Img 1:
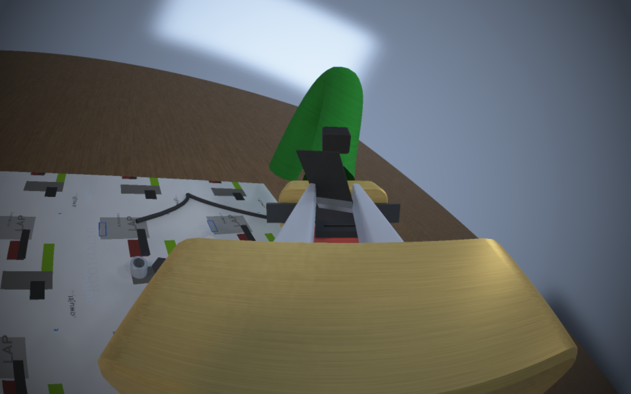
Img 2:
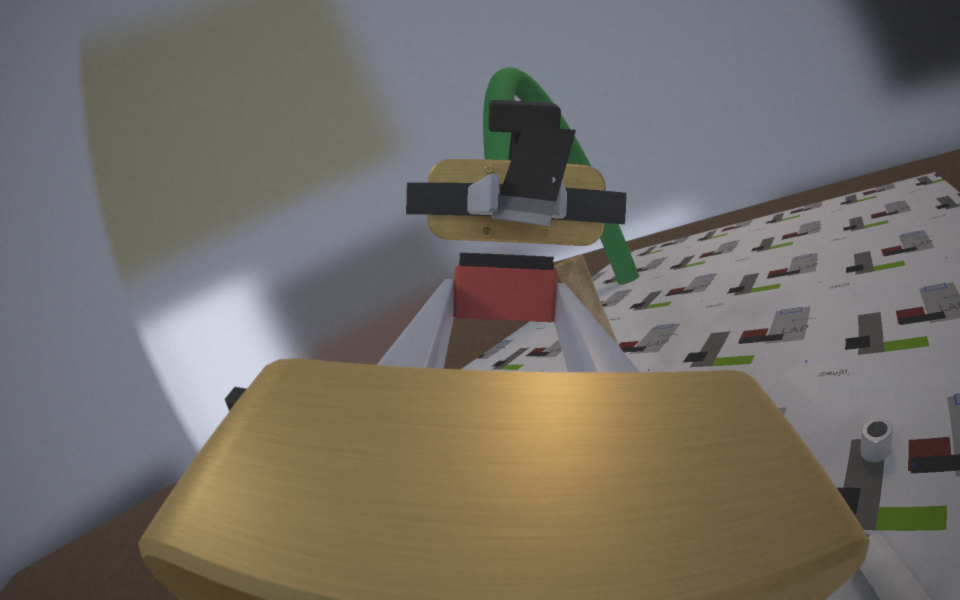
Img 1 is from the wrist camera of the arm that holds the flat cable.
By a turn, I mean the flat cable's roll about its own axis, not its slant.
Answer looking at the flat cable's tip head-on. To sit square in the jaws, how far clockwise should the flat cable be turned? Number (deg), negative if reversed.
+23
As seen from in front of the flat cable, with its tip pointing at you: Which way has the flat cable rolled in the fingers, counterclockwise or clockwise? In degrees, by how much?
counterclockwise, 23 degrees
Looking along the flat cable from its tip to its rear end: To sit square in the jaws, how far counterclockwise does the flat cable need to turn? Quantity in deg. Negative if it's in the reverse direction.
-23
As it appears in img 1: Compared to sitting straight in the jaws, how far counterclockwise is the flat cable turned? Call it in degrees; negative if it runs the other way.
-23
